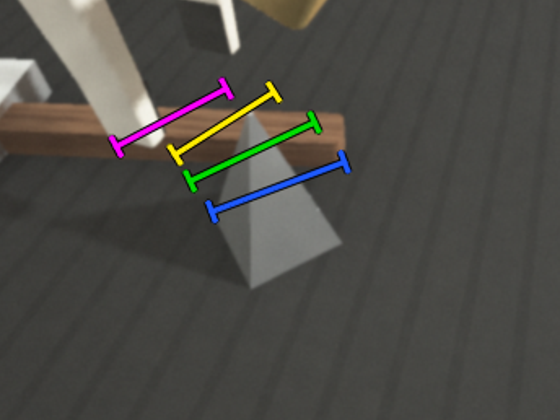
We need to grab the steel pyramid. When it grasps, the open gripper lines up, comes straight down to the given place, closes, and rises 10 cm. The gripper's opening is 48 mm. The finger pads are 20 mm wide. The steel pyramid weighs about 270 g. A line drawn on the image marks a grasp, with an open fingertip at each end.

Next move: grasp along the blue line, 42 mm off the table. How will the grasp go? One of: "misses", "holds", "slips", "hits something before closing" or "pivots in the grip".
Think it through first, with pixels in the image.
Open fingertips: (211, 211) and (344, 162)
Way in: clear.
The fingers overlap it by 13 mm from their tips.
Width at the pads: 14 mm
Once gripped, the pads press on it about 15° from head-on.
Weight: about 270 g
Center of mass: (270, 204), 6 mm horizontally from the middle of where it's gripped
The pads can hold that.
Answer: holds
